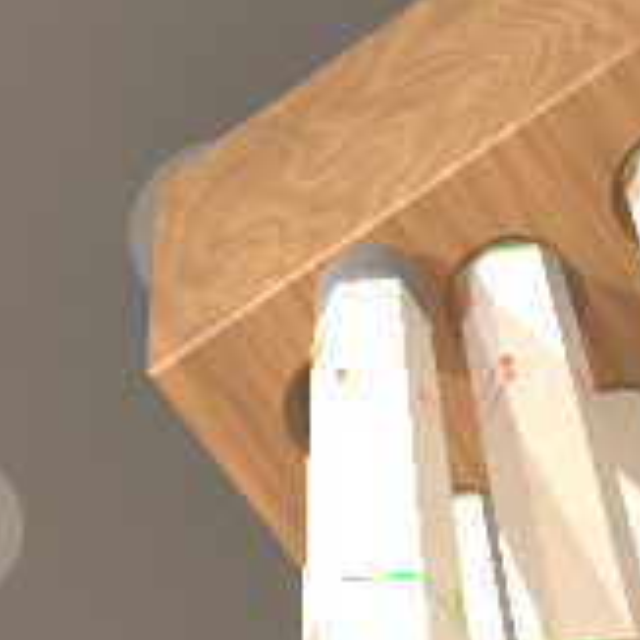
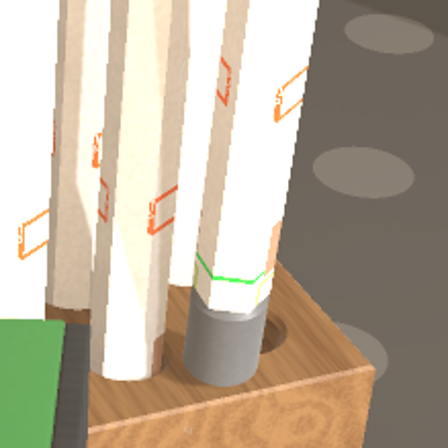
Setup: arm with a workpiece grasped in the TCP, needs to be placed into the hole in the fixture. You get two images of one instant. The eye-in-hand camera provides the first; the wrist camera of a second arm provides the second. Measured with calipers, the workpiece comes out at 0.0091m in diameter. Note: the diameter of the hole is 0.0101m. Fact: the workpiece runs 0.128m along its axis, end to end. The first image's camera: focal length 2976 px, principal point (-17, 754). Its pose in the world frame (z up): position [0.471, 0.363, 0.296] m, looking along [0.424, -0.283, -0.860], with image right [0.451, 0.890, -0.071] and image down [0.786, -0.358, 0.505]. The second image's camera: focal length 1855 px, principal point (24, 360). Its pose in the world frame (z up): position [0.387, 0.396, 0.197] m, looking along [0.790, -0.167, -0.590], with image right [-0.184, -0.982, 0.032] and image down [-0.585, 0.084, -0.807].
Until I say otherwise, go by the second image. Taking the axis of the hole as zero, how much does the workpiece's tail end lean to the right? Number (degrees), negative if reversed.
1

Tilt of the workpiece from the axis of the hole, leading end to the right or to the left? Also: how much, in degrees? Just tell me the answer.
left, 1°

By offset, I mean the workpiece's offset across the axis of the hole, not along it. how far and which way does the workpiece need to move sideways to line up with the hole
2.1 mm right

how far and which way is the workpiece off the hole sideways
2.1 mm left

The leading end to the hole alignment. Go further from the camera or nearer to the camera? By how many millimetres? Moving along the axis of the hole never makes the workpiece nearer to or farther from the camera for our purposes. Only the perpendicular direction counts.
further, 10.7 mm

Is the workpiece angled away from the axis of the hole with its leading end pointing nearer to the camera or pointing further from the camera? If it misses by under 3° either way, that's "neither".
further

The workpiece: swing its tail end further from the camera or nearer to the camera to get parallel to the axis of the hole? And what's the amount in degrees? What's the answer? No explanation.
further, 9°

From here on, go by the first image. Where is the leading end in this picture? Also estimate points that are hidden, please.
(370, 294)

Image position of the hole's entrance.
(352, 408)

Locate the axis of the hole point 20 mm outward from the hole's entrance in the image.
(361, 511)

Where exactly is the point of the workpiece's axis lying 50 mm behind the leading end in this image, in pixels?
(377, 459)

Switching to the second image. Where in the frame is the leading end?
(219, 365)

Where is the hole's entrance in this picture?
(241, 328)

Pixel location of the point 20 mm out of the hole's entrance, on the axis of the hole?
(258, 191)

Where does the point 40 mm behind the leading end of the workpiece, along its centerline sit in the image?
(258, 100)

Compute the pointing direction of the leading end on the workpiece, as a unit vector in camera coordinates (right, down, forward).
[-0.03, 0.70, 0.71]

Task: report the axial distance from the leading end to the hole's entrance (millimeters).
1.6 mm

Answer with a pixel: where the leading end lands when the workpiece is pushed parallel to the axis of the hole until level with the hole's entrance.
(218, 375)

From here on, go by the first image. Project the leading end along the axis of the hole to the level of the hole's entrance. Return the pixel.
(369, 287)

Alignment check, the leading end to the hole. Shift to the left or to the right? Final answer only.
left

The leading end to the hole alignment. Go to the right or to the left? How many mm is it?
left, 2.4 mm
